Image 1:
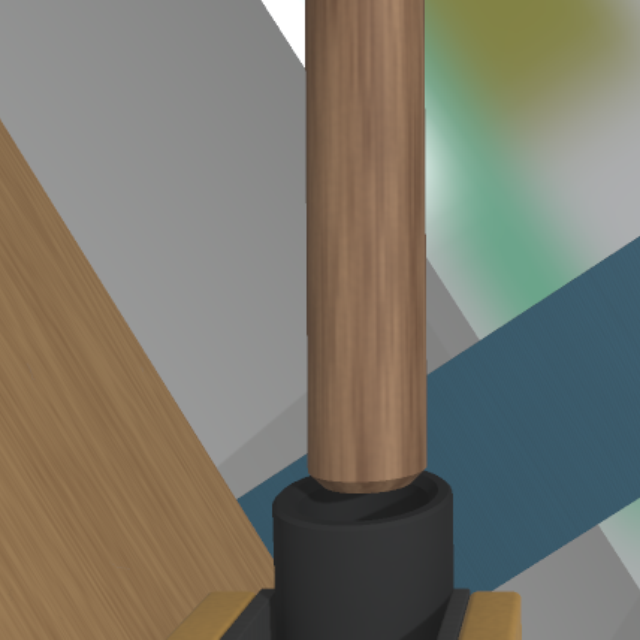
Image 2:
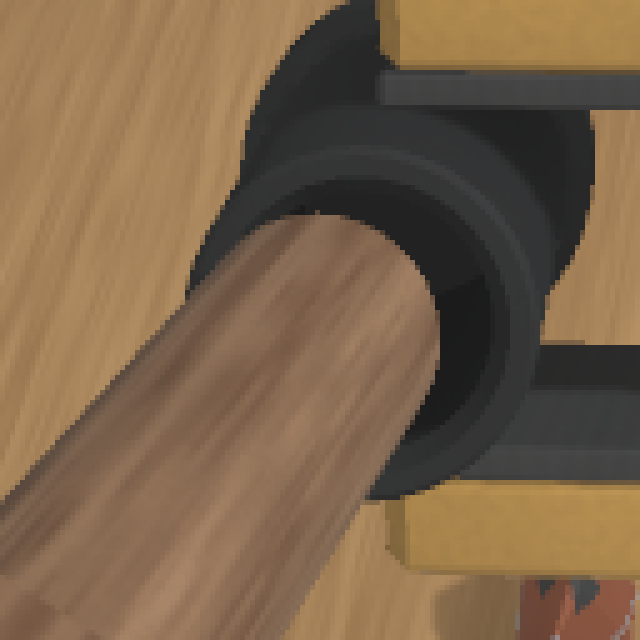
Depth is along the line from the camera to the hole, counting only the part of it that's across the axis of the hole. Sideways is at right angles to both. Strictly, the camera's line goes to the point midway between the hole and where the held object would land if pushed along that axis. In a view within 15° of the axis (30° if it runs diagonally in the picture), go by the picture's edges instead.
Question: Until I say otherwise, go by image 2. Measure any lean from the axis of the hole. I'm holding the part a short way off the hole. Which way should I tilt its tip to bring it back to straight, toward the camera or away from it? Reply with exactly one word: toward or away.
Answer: away

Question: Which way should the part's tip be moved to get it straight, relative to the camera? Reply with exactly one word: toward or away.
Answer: away

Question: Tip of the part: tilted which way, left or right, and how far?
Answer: 5° to the right

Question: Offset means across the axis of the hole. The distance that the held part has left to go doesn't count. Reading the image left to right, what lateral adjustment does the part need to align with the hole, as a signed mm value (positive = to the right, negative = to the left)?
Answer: +1.6 mm

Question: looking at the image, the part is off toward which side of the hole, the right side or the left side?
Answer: the left side

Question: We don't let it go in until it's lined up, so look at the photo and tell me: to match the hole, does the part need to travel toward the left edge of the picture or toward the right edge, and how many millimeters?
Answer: Toward the right edge, 1.6 mm
